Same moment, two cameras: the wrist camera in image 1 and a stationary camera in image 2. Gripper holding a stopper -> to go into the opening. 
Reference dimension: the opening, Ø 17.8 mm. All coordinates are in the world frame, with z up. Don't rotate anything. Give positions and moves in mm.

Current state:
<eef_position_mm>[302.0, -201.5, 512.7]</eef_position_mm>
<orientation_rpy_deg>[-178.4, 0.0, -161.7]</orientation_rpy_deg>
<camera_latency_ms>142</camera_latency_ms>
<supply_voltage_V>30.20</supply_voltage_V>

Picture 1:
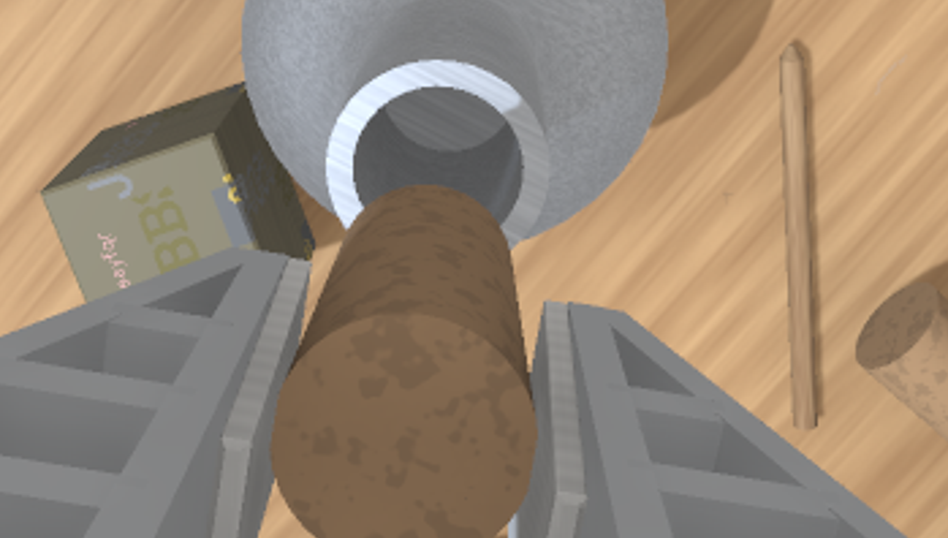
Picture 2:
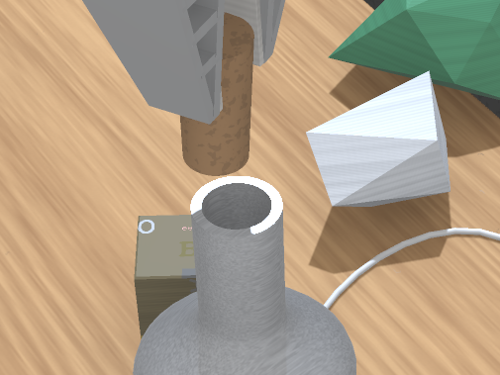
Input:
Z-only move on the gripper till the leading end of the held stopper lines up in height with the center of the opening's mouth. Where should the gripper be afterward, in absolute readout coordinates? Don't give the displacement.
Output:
[302.0, -201.5, 497.4]
